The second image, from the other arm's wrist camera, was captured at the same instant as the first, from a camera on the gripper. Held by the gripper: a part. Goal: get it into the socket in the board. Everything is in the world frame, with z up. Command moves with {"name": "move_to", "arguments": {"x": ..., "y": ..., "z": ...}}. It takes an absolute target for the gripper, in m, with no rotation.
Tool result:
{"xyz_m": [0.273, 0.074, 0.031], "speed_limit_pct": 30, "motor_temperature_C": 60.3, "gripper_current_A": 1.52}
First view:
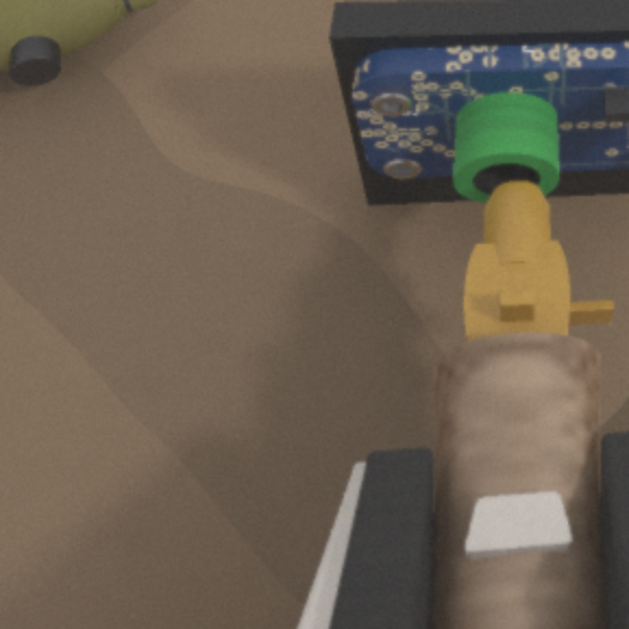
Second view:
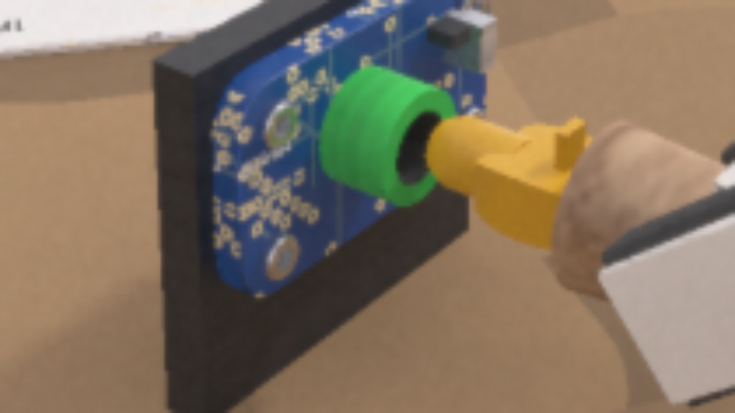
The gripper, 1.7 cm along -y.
{"name": "move_to", "arguments": {"x": 0.273, "y": 0.057, "z": 0.031}}
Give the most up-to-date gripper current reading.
1.52 A
